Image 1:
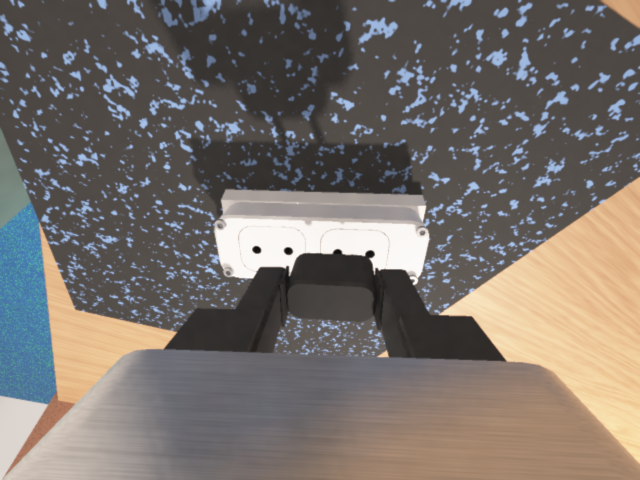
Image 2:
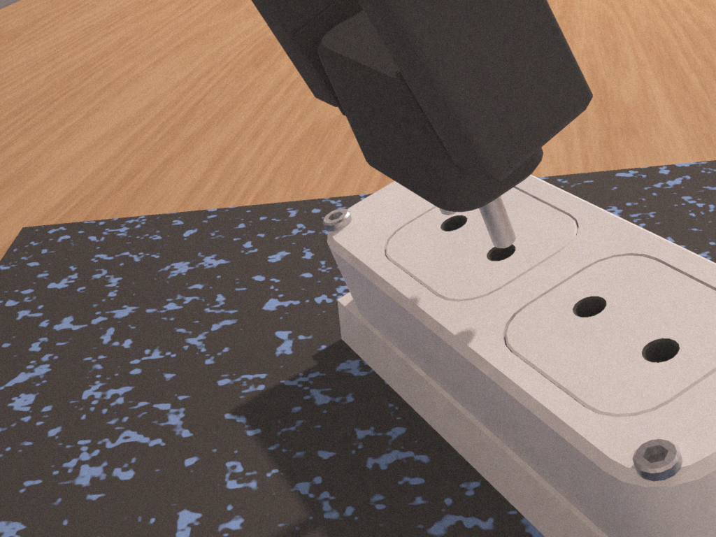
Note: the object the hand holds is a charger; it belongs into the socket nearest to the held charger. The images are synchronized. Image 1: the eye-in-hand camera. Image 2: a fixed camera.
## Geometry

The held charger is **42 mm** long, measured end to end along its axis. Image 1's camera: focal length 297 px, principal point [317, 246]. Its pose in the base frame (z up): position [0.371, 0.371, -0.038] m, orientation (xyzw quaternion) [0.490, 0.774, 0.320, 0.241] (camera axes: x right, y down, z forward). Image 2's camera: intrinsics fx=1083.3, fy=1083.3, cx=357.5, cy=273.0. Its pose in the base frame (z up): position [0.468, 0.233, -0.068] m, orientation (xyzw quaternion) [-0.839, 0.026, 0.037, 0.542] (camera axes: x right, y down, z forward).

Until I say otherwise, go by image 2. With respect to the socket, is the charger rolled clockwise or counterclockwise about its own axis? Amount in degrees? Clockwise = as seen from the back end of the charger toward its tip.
Counterclockwise, 1°
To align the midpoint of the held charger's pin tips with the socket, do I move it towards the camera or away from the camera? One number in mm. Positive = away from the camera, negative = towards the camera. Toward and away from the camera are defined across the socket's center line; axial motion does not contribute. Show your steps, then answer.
Image 2: tip at [477, 225], socket at [476, 237]
Image 1: tip at [334, 256], socket at [353, 253]
Let g be the gap along the axis, d the offset away from image 2's camera, and s the offset to the right in image 2
s ≈ 1.0 mm
In image 2 it looks 2.0 mm out along the axis: 0.86 g + 0.5 d = 2.0
In image 1 it looks -10.6 mm across the axis (right is positive): 0.87 d - 0.5 s = -10.6
Solving: g = 9.1 mm, d = -11.6 mm
=> +11.6
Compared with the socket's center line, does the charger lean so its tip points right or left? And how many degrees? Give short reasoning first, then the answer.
Tip at [477, 225]
10 mm back along its center line: [460, 183]
If it were straight, that would be at [461, 181]
The difference has a component of 1.1 px left
At about 5.42 px/mm, that's 1.1 / 5.42 = 0.2 mm
Its back end leans asin(0.2 / 10) = 1° that way, so its tip points right
=> Right, 1°
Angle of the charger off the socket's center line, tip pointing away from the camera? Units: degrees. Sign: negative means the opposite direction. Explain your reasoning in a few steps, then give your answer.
If it were straight, the charger would be seen about 60° from end-on
It's seen about 57° from end-on
Its back end leans 60 - 57 = 3° towards the camera, so its tip points away from the camera
=> +3
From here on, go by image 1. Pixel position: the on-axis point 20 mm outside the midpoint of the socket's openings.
[355, 273]
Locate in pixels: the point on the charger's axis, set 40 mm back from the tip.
[330, 300]
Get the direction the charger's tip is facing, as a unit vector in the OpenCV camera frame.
[0.10, -0.46, 0.88]
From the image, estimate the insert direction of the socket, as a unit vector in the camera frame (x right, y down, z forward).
[0.06, -0.50, 0.87]
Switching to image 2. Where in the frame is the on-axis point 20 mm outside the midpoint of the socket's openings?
[445, 154]
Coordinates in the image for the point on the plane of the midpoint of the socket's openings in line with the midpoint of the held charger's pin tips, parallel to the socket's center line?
[491, 263]
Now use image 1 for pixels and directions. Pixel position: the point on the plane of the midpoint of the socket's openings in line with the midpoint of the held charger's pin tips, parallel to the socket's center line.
[334, 247]
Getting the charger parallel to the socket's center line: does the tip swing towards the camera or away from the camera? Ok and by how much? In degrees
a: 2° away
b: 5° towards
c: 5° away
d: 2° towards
d
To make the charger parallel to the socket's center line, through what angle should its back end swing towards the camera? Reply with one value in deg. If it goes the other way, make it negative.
-2
